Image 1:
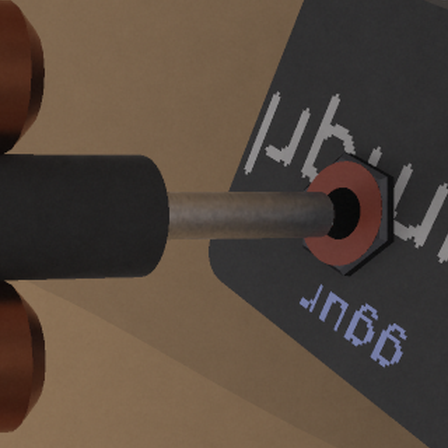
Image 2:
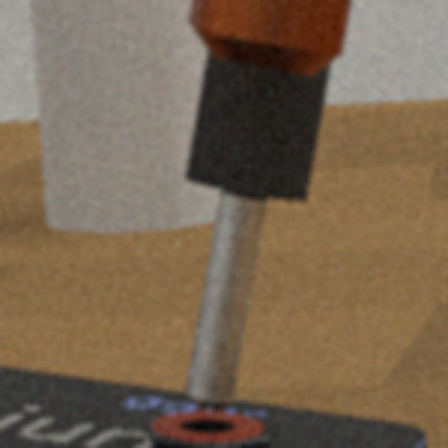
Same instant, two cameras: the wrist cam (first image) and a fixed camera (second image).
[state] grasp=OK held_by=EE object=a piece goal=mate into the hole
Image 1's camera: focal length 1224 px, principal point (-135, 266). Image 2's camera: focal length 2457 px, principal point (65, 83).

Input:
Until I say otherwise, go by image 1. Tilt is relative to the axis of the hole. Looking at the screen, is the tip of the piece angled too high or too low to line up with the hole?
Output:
Too high
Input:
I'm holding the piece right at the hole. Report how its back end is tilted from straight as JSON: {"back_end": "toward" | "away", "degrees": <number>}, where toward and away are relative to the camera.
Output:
{"back_end": "away", "degrees": 9}
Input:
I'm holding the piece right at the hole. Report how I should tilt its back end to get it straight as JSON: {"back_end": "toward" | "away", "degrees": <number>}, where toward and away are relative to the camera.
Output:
{"back_end": "toward", "degrees": 9}
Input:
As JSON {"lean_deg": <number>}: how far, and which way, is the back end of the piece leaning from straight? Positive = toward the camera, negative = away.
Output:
{"lean_deg": -9}
